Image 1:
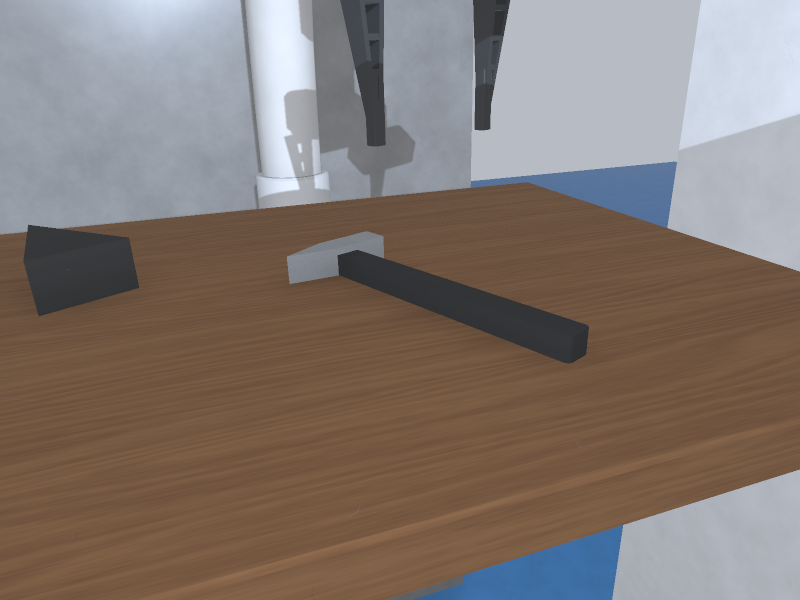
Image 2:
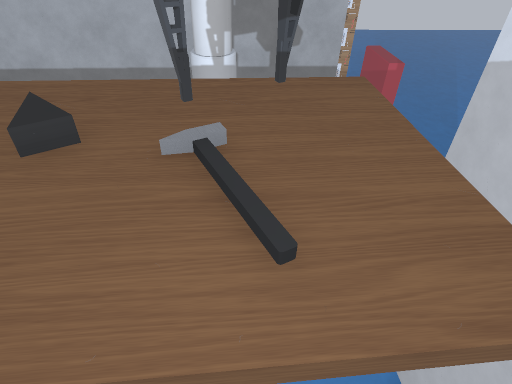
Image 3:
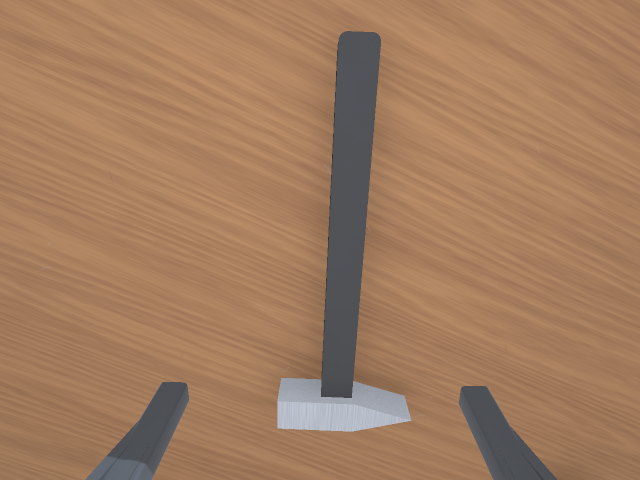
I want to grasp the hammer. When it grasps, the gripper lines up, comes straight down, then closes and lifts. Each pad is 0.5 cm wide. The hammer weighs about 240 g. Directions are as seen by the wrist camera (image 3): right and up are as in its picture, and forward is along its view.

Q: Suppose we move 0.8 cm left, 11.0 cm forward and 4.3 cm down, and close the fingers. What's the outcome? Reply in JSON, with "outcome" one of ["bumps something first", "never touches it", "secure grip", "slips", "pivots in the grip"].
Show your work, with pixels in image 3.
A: Open fingertips: (238, 388) and (377, 390)
Their height above the table: 1.2 cm
Way in: clear.
The fingers overlap it by 0.8 cm from their tips.
Width at the pads: 4.4 cm
Once gripped, the pads press on it head-on.
Weight: about 240 g
Center of mass: (332, 384), 1.4 cm horizontally from the middle of where it's gripped
The pads can hold that.
Answer: {"outcome": "secure grip"}

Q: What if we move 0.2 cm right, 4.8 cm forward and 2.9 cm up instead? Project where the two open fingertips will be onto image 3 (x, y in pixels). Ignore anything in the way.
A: (232, 281) and (423, 283)

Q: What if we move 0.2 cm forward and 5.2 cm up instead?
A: (190, 226) and (457, 228)

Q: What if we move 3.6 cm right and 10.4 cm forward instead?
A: (311, 320) and (454, 321)
